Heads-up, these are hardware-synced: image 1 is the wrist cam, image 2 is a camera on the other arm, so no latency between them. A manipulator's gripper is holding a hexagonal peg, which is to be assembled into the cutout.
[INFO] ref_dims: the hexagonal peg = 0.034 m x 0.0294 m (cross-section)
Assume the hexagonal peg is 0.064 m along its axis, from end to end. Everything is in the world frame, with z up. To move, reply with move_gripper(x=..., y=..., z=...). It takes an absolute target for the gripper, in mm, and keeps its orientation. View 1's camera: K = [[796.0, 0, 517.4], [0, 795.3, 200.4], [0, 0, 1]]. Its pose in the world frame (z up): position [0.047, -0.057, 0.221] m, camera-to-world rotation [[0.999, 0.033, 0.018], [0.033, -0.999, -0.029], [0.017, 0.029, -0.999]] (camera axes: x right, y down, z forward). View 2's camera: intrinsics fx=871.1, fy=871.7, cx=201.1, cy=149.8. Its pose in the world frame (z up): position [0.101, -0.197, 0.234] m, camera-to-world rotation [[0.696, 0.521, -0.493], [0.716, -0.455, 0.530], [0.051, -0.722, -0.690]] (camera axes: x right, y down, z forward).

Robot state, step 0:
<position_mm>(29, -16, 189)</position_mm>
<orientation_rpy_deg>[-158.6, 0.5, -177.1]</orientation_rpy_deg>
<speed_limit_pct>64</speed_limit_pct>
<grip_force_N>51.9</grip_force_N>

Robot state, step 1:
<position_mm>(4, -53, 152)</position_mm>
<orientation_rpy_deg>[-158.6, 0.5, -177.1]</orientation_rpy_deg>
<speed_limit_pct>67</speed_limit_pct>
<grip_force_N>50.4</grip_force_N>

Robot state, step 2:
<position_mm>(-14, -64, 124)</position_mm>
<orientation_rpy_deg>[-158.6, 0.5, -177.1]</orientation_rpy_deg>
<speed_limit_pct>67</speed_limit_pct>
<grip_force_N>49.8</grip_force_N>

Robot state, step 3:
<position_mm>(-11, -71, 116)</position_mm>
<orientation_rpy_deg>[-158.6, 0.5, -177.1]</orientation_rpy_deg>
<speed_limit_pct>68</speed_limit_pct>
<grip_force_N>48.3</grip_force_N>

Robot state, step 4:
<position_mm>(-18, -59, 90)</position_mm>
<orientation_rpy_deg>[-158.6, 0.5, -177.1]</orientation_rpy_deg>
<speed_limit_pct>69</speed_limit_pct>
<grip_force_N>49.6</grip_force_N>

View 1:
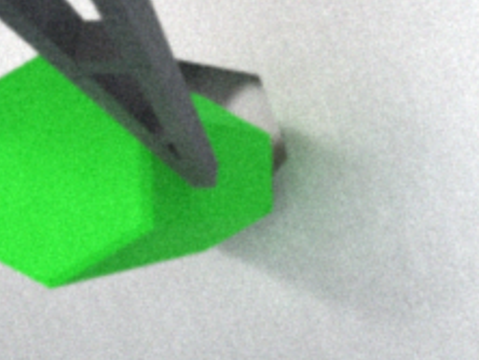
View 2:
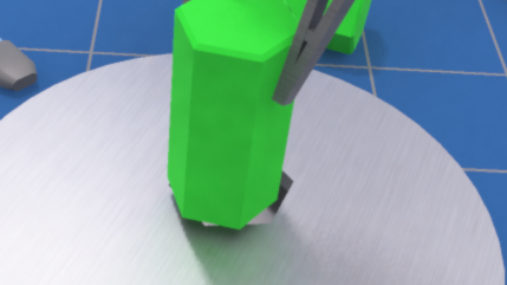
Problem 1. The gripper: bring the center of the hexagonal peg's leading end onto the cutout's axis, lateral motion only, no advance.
move_gripper(x=-20, y=-52, z=90)
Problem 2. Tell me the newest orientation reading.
[-158.6, 0.5, -177.1]
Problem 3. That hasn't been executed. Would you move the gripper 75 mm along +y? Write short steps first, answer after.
Now at (-18, -59, 90)
Move by (0, 75, 0)
x: -18 + 0 = -18
y: -59 + 75 = 16
z: 90 + 0 = 90
=> move_gripper(x=-18, y=16, z=90)
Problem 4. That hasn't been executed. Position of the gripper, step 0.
(29, -16, 189)
